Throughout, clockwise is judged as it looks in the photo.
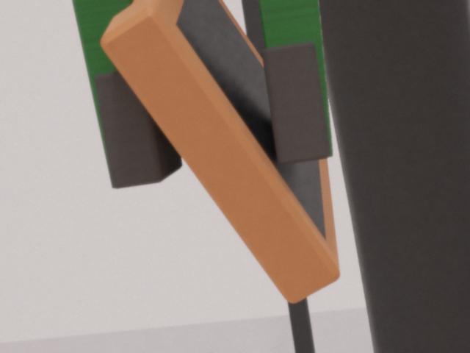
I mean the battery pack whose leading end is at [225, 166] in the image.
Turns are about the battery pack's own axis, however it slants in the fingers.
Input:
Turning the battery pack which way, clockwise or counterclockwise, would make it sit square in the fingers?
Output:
Clockwise
